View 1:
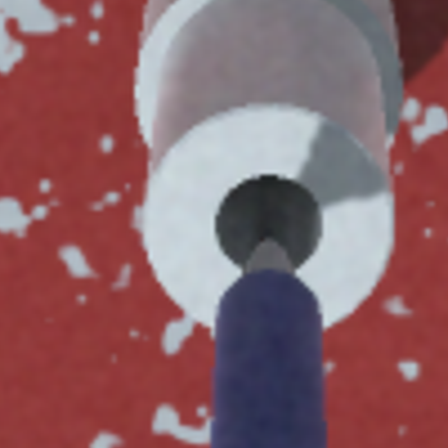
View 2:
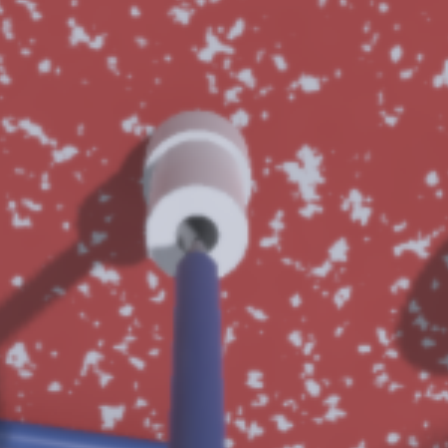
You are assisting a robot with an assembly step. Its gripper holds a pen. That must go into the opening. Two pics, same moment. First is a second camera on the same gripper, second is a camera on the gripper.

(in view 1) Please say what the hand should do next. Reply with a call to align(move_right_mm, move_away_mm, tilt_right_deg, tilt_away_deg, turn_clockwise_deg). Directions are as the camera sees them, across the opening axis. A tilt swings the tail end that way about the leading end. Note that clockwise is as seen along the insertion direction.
align(0.0, 0.0, 0, 0, 0)
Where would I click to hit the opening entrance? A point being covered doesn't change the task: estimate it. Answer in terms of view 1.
[269, 226]
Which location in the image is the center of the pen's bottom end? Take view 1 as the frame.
[268, 234]
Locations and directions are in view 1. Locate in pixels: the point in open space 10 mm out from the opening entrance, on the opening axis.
[269, 269]
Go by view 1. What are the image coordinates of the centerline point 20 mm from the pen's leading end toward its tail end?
[268, 324]
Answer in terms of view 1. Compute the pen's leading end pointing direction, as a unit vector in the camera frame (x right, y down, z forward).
[0.00, -0.36, 0.93]
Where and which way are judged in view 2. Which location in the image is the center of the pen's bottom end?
[197, 238]
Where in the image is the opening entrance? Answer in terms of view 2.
[197, 235]
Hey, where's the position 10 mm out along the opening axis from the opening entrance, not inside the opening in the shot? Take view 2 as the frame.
[197, 252]
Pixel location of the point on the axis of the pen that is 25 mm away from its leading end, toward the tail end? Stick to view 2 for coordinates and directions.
[197, 284]
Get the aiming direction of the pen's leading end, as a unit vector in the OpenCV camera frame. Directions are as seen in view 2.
[0.00, -0.36, 0.93]
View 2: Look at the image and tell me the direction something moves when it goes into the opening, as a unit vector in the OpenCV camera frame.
[0.00, -0.36, 0.93]
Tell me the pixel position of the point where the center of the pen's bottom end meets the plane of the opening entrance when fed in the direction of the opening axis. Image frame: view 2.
[197, 235]
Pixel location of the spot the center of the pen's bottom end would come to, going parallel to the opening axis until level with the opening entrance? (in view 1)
[268, 225]
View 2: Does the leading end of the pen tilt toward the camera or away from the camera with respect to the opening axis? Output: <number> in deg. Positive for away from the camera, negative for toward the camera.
0
